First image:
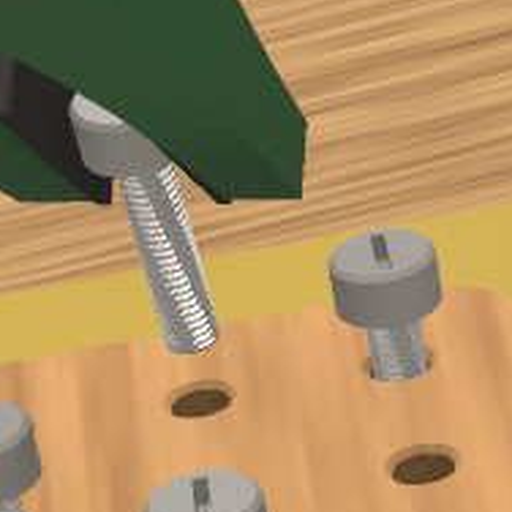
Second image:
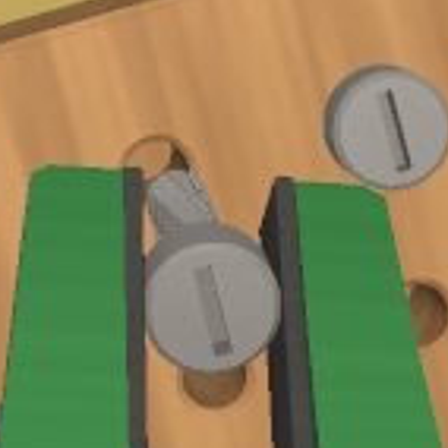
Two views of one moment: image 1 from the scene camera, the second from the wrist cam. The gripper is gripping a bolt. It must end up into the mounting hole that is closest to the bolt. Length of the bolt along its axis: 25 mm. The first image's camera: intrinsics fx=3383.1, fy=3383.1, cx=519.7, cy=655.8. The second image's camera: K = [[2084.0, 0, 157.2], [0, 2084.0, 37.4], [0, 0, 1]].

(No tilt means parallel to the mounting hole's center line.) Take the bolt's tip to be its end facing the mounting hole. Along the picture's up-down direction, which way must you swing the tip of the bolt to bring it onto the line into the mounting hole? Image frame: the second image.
Downward
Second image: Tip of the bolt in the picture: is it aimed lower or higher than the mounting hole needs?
higher
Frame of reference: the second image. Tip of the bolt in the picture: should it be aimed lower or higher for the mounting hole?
lower
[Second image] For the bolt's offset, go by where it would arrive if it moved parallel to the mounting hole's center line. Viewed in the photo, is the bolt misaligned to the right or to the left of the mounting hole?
Right
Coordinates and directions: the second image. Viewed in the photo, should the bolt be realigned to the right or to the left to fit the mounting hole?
Left
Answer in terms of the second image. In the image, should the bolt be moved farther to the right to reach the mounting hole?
No
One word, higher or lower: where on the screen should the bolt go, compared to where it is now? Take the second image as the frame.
higher
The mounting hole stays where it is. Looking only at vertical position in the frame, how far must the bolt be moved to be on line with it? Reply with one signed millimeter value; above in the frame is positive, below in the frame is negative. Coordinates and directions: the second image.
+0.9 mm
